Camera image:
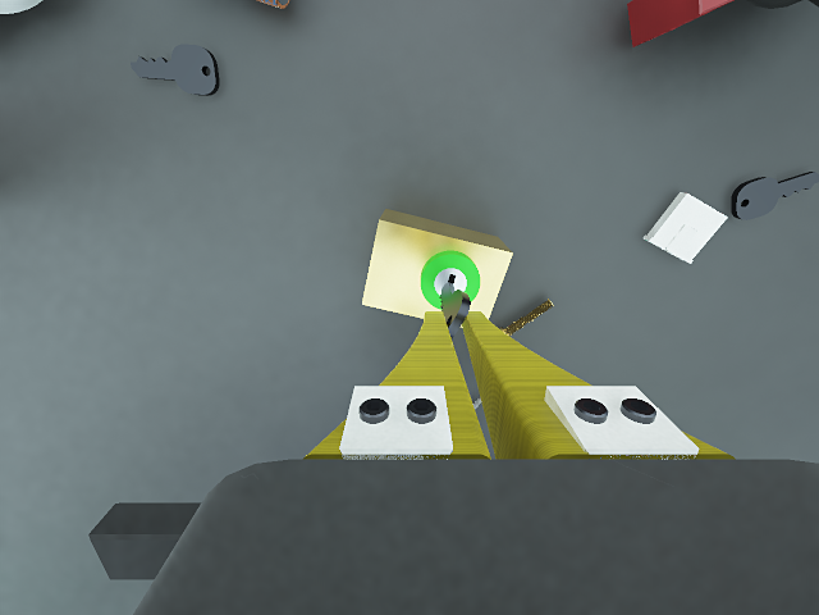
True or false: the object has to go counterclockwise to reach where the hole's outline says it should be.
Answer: True.
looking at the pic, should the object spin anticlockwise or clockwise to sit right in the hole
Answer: anticlockwise
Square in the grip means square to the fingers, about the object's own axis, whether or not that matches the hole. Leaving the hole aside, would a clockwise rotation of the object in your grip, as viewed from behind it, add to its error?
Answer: Yes
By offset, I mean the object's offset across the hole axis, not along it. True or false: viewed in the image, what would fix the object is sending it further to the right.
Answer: True
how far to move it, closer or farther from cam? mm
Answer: closer, 1.4 mm
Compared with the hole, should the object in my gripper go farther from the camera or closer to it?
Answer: It should go closer to the camera.
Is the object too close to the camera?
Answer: No.
